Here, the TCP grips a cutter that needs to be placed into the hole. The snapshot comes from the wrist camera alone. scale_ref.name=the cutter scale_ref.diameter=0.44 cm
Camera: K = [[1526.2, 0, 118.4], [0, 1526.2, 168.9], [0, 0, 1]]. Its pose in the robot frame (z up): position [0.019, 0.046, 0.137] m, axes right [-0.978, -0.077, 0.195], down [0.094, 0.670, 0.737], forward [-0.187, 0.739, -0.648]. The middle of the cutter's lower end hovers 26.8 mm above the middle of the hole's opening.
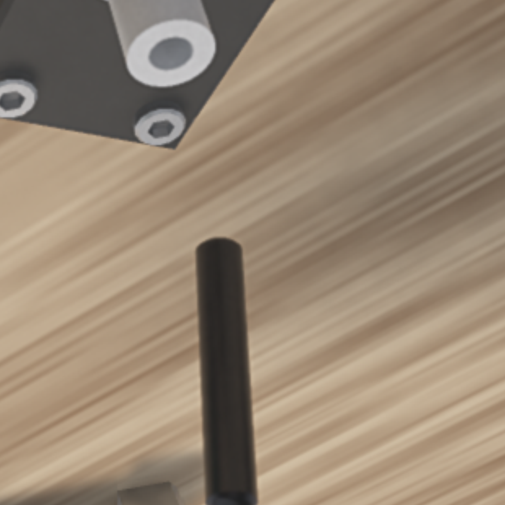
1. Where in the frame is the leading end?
(218, 247)
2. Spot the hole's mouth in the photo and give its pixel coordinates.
(171, 53)
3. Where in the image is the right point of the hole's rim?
(193, 46)
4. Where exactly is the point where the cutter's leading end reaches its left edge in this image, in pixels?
(199, 250)
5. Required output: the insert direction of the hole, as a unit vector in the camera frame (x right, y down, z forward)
[-0.19, -0.74, 0.65]
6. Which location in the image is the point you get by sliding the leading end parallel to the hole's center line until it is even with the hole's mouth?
(157, 47)
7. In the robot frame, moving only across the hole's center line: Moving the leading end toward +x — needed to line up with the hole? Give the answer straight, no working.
no
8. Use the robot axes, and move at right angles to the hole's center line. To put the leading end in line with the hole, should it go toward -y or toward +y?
+y
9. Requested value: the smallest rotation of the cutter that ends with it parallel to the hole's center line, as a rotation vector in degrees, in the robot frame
[5, -11, 0]
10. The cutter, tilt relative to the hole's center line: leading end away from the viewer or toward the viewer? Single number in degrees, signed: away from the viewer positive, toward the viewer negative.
-1
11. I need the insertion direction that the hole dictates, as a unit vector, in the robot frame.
[0.00, 0.00, -1.00]
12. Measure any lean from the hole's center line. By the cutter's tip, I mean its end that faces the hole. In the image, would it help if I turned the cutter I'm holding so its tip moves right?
No
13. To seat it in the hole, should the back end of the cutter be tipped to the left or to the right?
right
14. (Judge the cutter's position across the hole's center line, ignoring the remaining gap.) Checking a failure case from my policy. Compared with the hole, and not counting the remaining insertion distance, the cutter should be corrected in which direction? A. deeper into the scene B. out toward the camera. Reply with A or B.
A
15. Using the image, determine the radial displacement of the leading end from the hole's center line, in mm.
2 mm
